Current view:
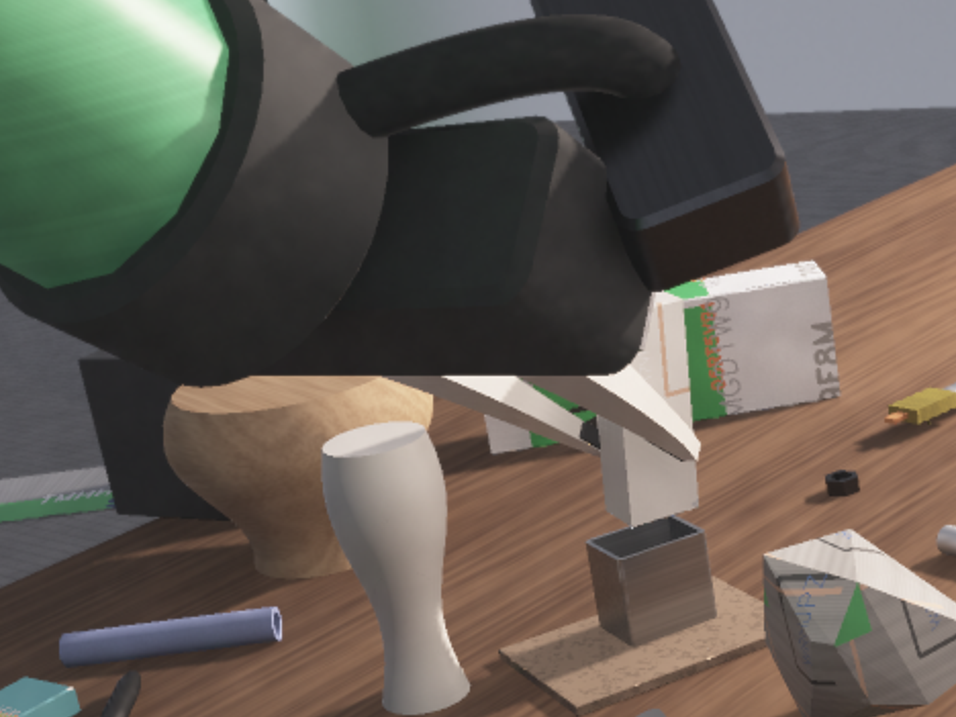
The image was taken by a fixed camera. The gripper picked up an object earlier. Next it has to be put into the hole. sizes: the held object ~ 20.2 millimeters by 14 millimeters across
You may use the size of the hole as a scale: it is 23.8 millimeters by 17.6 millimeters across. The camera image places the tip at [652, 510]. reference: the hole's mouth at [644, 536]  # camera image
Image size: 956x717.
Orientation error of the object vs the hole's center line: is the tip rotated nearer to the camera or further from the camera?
further
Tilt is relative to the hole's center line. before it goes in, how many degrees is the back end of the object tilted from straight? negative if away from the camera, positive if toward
+3°
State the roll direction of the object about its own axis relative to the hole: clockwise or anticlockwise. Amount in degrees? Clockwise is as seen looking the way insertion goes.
1 deg anticlockwise
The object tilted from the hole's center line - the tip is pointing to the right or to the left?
left
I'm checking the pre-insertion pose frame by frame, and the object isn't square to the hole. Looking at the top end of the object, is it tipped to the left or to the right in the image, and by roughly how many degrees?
To the right, about 4°
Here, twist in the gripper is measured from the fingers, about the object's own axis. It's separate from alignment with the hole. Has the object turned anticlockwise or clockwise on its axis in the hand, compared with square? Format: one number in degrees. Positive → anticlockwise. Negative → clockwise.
-28
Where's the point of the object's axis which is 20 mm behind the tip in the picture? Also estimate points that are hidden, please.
[646, 439]
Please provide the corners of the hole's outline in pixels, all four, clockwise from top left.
[589, 541], [667, 515], [700, 531], [620, 558]
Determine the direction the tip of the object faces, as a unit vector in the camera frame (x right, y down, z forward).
[0.10, 0.93, 0.36]
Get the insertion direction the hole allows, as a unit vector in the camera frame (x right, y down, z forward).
[0.16, 0.93, 0.32]
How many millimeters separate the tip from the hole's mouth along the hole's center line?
6.1 mm
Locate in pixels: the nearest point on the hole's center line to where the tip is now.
[641, 514]
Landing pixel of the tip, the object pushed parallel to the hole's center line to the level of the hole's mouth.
[655, 532]
